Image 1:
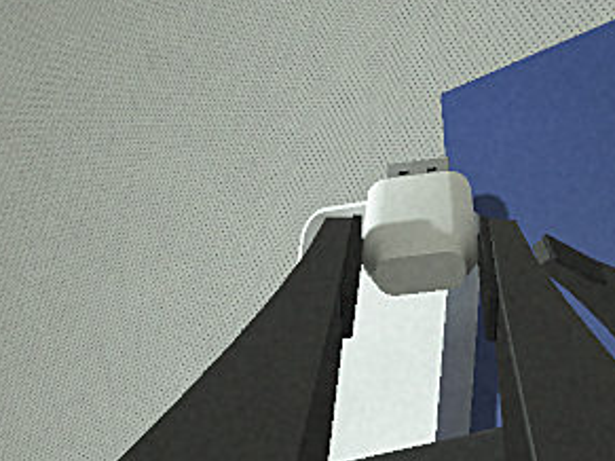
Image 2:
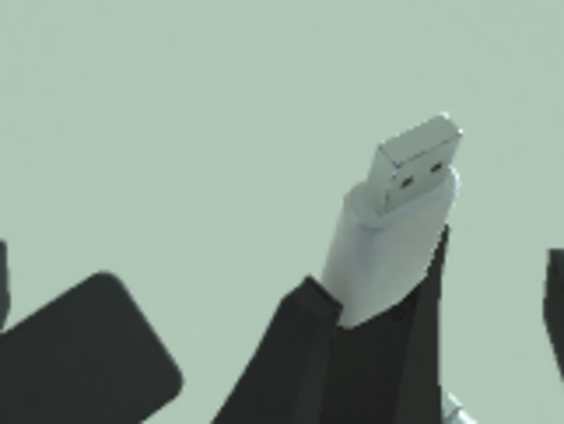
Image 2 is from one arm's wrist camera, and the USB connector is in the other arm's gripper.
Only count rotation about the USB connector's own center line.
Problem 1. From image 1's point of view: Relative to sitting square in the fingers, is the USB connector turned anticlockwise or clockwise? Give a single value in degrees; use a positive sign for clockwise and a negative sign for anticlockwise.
-8.5
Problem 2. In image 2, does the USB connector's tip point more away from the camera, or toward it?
toward
